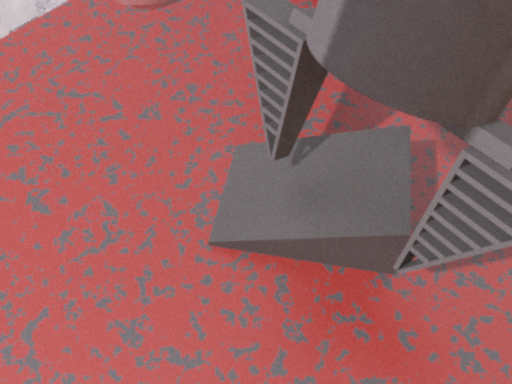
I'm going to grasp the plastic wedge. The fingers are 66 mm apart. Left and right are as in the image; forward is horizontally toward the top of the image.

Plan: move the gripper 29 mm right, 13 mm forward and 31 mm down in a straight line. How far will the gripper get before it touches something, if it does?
About 13 mm
